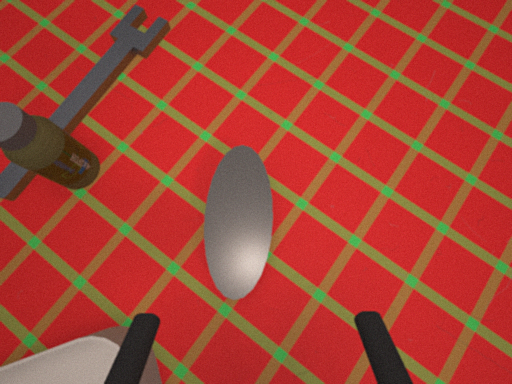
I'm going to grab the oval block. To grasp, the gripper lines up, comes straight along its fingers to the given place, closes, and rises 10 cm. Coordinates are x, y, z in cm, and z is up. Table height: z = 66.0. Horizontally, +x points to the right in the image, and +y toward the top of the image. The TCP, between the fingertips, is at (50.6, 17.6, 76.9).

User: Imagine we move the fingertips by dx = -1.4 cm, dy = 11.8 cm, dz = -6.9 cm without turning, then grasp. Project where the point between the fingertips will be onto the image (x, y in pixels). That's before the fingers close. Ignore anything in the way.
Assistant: (238, 143)

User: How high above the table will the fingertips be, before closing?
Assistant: 4.0 cm

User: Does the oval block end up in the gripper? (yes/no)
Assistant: no

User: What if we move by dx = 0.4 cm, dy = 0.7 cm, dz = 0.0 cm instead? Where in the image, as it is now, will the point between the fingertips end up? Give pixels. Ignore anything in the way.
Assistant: (265, 302)

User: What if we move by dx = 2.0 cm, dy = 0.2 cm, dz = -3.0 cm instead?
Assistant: (292, 306)

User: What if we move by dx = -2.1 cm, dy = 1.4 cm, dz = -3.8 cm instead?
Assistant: (222, 283)

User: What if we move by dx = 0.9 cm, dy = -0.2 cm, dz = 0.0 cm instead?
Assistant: (276, 322)

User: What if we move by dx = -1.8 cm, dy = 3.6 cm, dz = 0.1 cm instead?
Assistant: (221, 237)

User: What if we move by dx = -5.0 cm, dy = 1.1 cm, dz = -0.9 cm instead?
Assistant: (156, 291)

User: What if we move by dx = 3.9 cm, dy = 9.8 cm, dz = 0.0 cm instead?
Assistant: (328, 124)
